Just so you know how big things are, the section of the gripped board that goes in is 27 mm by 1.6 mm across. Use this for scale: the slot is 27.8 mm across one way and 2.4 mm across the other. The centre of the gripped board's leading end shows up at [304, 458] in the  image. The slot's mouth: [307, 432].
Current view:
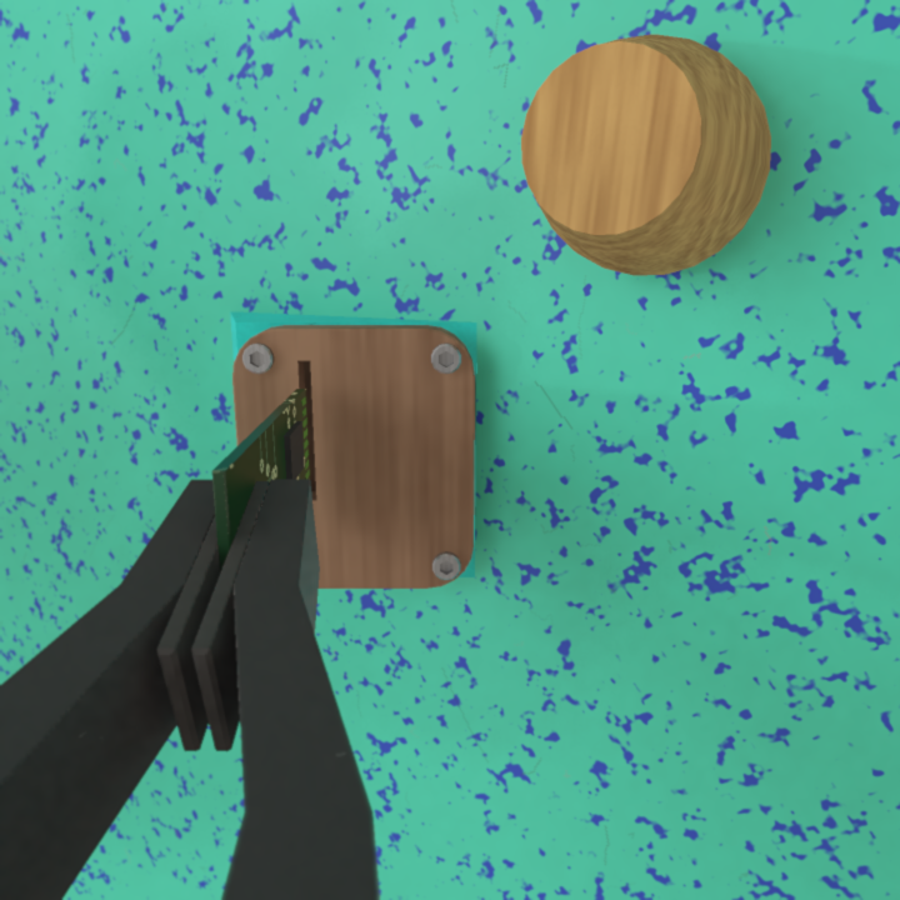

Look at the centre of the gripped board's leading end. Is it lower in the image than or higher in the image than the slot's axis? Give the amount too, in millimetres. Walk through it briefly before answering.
Tip at [304, 458], slot at [307, 432]
Gap along the axis ≈ 4.5 mm
Pushed straight in, it lands at [308, 452]
Its miss has a component of 20.7 px toward the bottom of the picture
Scale that way ≈ 4.99 px/mm
Offset = 20.7 / 4.99 = 4.1 mm
=> lower, 4.1 mm
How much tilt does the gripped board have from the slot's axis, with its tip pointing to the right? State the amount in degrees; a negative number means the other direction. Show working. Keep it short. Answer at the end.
Tip at [304, 458]
10 mm back along its center line: [294, 474]
If it were straight, that would be at [294, 474]
The difference has a component of 0.0 px to the right
At about 5.64 px/mm, that's 0.0 / 5.64 = 0.0 mm
Its tail end leans asin(0.0 / 10) = 0° that way
=> 0
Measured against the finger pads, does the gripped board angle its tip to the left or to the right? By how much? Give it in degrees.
0°
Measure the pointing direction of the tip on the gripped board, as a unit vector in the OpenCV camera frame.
[0.00, -0.26, 0.97]
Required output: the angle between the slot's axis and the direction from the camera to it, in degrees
17°
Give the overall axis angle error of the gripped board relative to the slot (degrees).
0°
